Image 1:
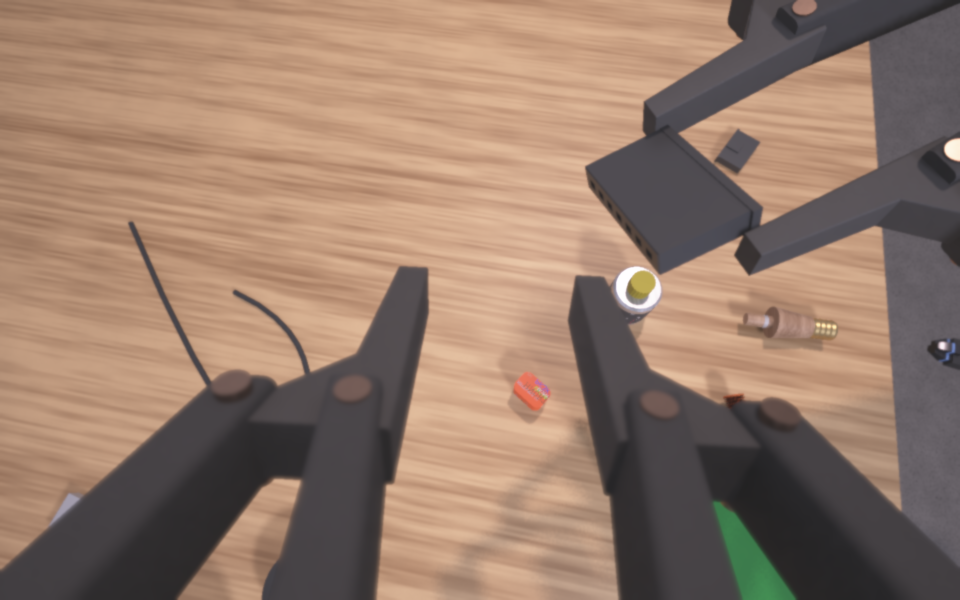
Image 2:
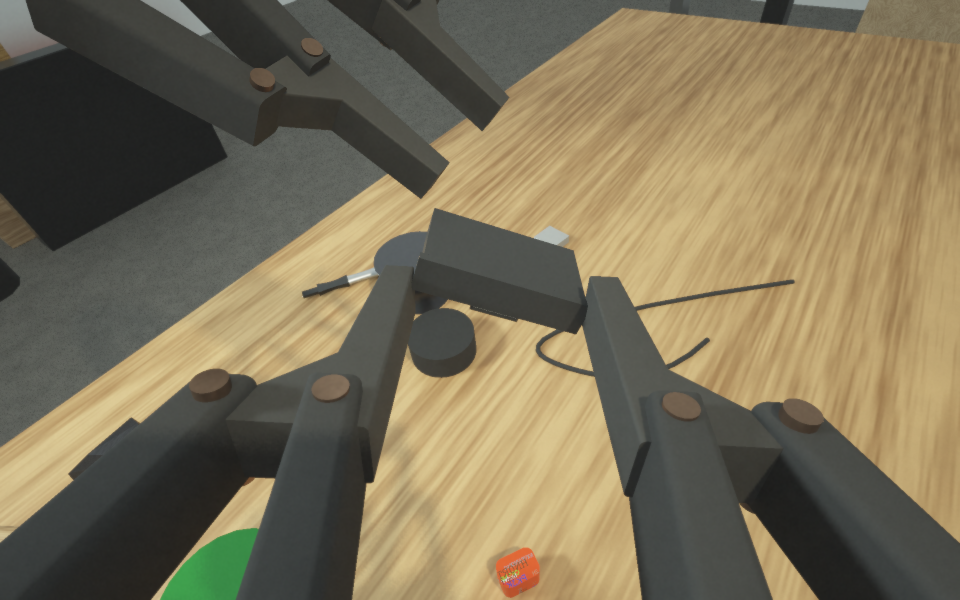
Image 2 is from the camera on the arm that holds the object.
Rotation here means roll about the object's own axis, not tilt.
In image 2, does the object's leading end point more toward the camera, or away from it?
Away

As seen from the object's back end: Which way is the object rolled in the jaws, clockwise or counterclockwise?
Clockwise

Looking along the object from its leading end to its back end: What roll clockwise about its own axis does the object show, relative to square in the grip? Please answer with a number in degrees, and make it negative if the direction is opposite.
-16

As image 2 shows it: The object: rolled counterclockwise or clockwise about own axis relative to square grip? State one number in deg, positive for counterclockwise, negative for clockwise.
-16

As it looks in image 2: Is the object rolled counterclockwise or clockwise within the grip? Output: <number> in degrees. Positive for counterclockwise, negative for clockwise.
-16
